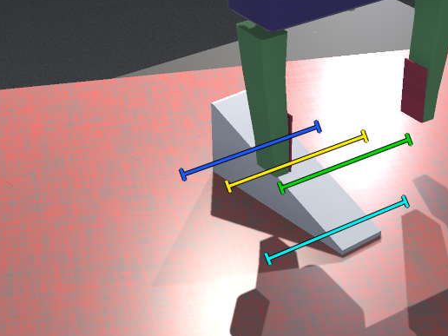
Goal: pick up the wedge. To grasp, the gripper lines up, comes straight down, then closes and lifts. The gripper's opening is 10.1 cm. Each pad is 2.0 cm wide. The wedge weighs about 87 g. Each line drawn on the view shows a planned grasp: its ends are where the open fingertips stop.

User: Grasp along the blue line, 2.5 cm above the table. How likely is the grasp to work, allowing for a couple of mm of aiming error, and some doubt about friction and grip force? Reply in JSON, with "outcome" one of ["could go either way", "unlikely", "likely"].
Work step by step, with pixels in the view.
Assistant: Open fingertips: (182, 174) and (317, 126)
Way in: clear.
The fingers overlap it by 1.8 cm from their tips.
Width at the pads: 3.3 cm
Once gripped, the pads press on it about 5° from head-on.
Weight: about 87 g
Center of mass: (274, 166), 1.4 cm horizontally from the middle of where it's gripped
The pads can hold that.
Answer: {"outcome": "likely"}
